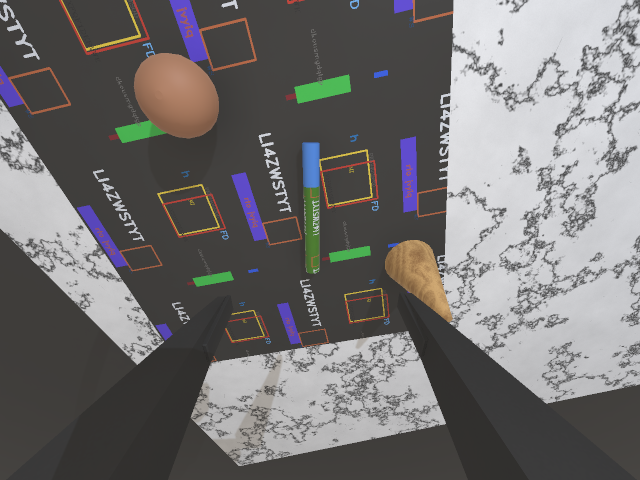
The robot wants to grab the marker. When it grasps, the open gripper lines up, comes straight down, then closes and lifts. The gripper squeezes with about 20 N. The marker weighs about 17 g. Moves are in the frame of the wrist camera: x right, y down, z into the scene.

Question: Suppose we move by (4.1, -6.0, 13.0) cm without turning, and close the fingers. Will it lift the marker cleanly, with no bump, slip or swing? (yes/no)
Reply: no

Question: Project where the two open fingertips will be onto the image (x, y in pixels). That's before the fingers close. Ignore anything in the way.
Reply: (316, 213) and (397, 212)
